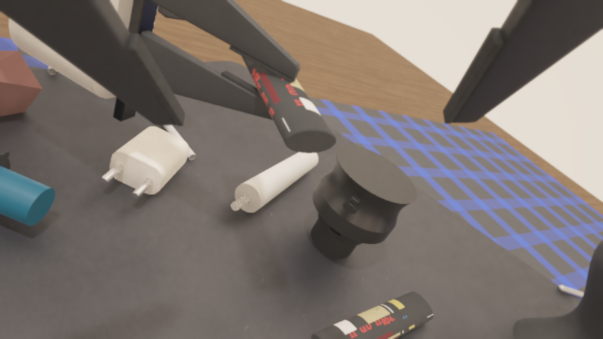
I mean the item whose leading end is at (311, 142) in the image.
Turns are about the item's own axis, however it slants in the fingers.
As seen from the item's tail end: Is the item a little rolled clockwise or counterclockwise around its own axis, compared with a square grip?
clockwise
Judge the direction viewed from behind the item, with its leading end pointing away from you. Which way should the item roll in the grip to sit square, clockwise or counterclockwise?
counterclockwise
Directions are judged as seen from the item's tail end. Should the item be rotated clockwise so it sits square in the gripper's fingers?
no
